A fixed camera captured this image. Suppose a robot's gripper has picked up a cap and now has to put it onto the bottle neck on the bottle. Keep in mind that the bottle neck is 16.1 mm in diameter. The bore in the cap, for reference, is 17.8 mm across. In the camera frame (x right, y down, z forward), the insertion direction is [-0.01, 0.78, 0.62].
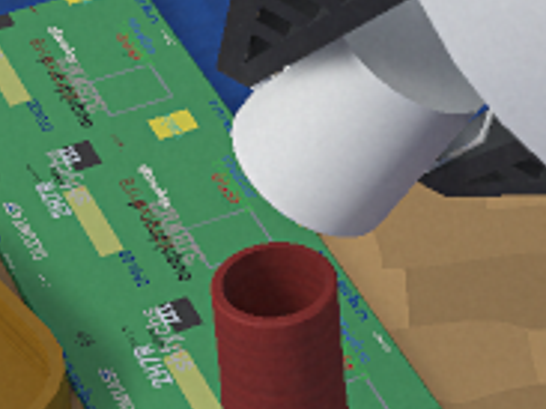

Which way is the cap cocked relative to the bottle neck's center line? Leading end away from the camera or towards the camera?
Away
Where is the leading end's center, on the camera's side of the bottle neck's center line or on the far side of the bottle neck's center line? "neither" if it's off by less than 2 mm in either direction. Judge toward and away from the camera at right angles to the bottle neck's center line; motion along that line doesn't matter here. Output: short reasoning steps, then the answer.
Leading end at (309, 167), bottle neck at (274, 282)
Gap along the axis ≈ 21.6 mm
Pushed straight on, it lands at (318, 300)
Its miss has a component of 21.9 px towards the camera
Scale that way ≈ 5.3 px/mm
Offset = 21.9 / 5.3 = 4.1 mm
Answer: Camera's side
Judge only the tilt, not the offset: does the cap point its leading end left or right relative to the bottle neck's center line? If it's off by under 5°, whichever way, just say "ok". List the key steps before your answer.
Leading end at (309, 167)
20 mm back along its center line: (398, 59)
If it were straight, that would be at (299, 34)
The difference has a component of 97.1 px right
At about 8.64 px/mm, that's 97.1 / 8.64 = 11.2 mm
Its top leans asin(11.2 / 20) = 34° that way, so its leading end points left
Answer: Left
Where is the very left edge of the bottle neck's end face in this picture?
(210, 287)
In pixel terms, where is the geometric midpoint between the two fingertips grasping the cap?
(338, 120)
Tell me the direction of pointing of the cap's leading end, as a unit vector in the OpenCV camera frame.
[-0.57, 0.64, 0.51]
